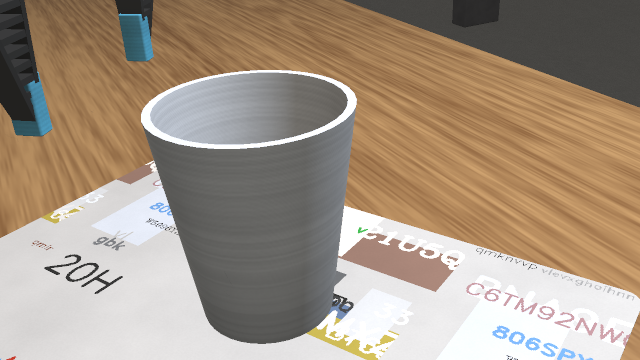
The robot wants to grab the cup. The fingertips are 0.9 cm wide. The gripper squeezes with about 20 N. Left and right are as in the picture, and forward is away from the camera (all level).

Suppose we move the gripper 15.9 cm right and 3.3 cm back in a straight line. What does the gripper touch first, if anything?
The cup
